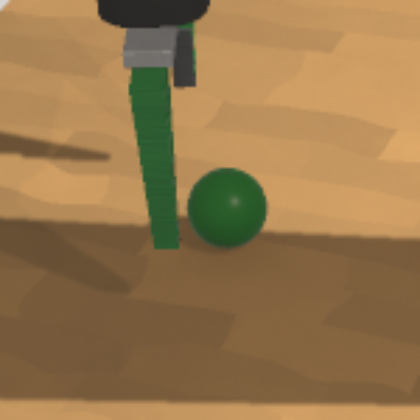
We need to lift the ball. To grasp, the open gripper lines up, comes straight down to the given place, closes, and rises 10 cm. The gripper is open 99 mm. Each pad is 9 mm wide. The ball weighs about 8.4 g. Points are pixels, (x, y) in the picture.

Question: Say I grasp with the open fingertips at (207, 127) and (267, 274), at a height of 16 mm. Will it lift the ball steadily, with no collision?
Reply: Yes
